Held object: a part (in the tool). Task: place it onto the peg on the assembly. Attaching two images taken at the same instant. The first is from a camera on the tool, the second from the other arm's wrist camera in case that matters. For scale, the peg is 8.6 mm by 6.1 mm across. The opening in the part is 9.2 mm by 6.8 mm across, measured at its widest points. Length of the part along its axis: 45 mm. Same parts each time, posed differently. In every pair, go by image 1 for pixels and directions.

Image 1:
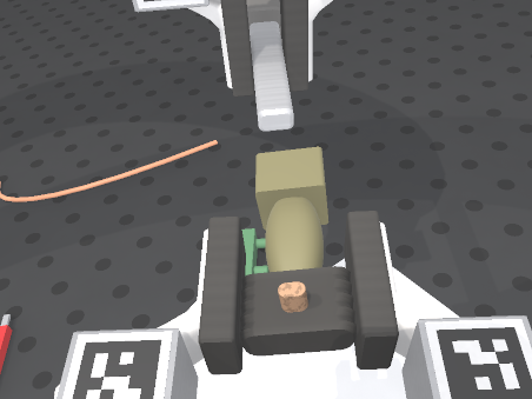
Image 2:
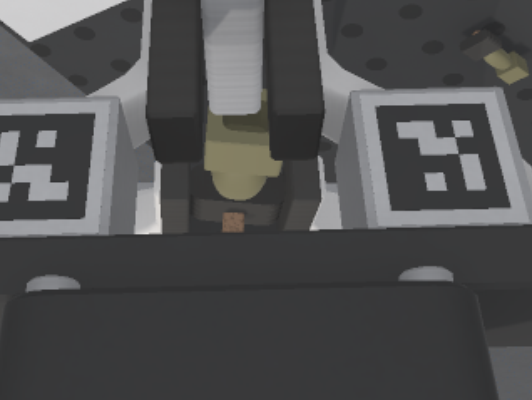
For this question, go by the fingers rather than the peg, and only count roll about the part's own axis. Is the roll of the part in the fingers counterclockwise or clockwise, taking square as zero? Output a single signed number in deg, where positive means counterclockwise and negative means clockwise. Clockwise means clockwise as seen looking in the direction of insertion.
5
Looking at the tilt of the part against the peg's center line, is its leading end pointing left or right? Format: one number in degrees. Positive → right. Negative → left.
4
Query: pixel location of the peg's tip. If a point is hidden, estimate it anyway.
[276, 122]
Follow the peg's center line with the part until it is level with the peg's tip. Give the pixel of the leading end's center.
[286, 135]
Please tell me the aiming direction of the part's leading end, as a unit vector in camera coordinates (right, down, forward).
[-0.02, -0.80, 0.61]

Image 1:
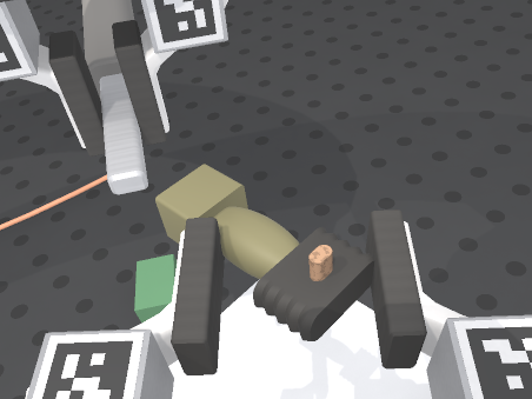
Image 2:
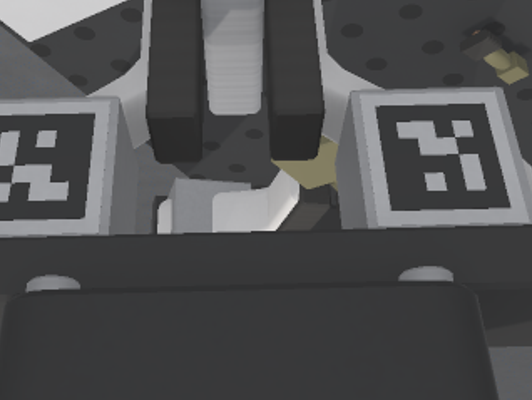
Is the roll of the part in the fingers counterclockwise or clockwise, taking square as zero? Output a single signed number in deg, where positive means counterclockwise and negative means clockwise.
3
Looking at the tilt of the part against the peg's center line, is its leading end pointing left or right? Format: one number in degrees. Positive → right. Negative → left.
-32
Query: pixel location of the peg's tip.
[128, 185]
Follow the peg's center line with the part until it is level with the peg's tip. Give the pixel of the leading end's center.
[181, 175]
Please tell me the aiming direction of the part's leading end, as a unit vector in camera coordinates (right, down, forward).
[-0.74, -0.47, 0.49]

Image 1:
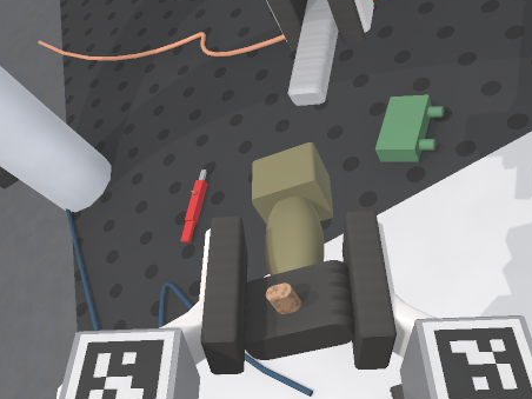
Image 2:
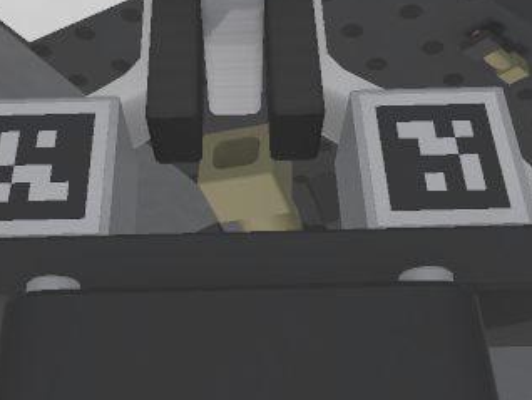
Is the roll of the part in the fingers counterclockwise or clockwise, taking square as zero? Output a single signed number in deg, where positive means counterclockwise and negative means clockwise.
20
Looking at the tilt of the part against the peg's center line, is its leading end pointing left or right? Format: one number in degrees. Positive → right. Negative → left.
-9
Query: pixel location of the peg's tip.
[306, 99]
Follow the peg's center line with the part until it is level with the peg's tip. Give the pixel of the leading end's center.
[305, 99]
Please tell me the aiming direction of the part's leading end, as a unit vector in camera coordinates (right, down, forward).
[-0.02, -0.80, 0.61]

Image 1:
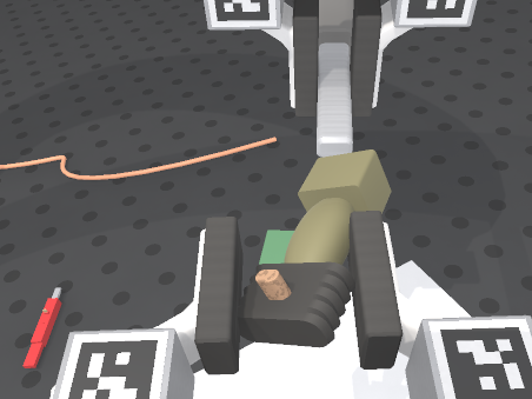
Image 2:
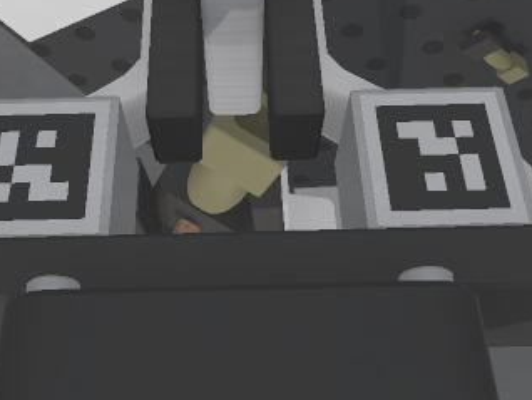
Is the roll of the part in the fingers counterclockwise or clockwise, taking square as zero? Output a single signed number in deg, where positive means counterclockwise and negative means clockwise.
25
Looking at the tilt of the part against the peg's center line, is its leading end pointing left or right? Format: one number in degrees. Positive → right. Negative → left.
19
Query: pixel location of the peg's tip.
[334, 150]
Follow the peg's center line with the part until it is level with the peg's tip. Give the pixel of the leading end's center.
[353, 151]
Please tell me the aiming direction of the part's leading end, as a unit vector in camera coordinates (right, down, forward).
[0.39, -0.72, 0.57]

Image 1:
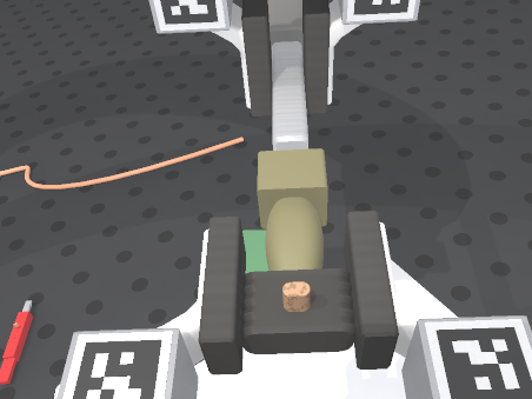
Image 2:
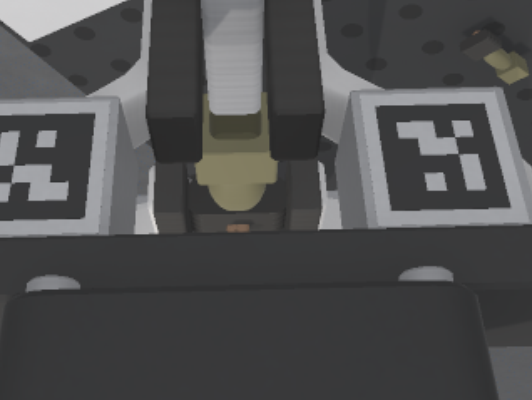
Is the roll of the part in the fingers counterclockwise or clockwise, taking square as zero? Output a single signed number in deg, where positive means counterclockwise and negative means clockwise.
0
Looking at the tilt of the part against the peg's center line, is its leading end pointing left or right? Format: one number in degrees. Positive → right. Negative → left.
0
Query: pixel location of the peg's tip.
[290, 148]
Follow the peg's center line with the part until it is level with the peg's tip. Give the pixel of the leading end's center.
[290, 148]
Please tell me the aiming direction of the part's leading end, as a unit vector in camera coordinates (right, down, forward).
[-0.02, -0.80, 0.61]
